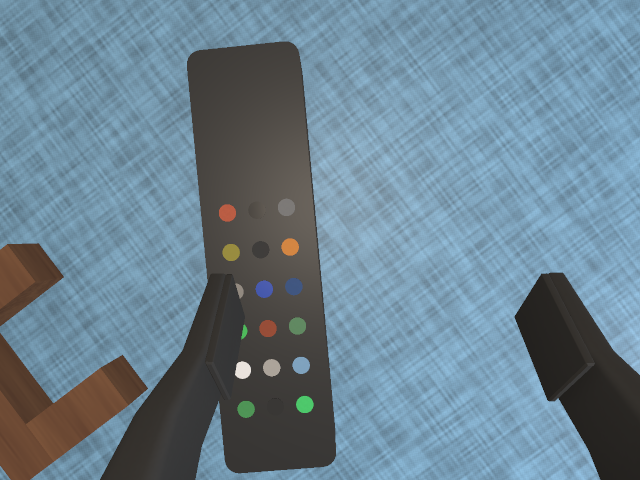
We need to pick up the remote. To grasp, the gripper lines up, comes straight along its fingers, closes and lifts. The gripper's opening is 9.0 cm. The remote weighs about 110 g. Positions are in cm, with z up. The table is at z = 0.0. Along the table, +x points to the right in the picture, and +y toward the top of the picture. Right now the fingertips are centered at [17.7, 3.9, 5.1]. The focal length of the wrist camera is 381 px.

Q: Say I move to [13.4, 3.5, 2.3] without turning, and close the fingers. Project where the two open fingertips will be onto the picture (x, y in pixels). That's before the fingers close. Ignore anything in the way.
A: [148, 293] and [377, 293]

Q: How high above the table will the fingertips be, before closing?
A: 2.3 cm

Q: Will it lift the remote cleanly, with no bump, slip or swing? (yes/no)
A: yes

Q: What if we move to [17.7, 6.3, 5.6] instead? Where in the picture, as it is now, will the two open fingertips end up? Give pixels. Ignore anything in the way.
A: [236, 217] and [534, 215]

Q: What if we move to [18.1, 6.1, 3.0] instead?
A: [262, 226] and [507, 224]
